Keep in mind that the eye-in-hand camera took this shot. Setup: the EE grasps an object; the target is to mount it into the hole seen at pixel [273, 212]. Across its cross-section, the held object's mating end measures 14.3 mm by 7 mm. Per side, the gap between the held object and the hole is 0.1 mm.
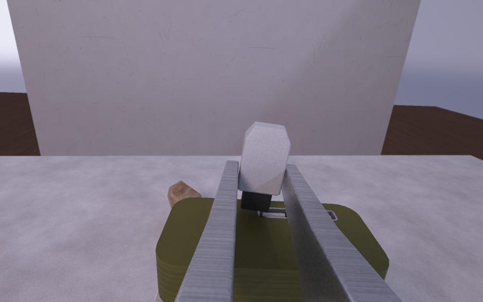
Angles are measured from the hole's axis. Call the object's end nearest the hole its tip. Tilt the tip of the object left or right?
Right
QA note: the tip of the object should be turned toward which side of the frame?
Right
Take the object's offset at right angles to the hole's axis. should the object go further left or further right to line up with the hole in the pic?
further right
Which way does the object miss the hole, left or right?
left
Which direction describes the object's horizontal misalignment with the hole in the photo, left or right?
Left
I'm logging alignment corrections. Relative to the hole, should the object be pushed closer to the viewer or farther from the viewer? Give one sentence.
It should be pushed farther from the viewer.
